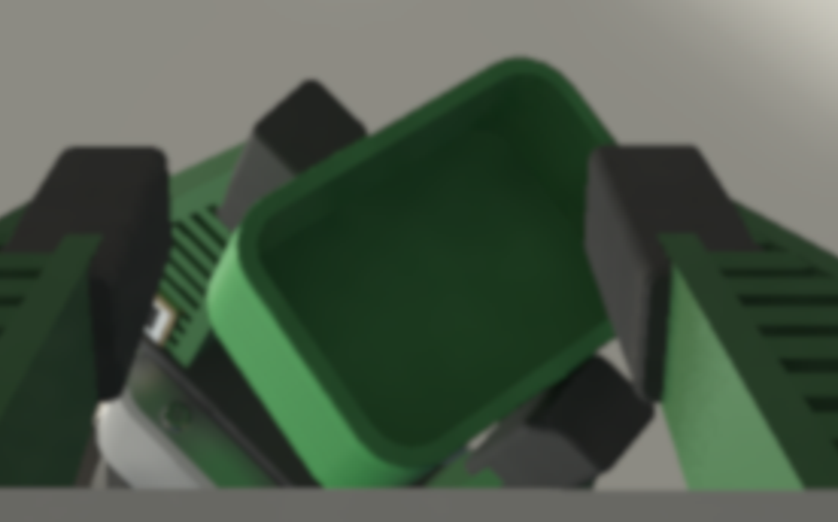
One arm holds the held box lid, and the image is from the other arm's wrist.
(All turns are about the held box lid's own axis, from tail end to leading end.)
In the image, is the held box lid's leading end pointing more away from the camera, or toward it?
toward

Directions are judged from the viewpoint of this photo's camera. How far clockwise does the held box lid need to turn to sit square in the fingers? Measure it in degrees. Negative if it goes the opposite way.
-11
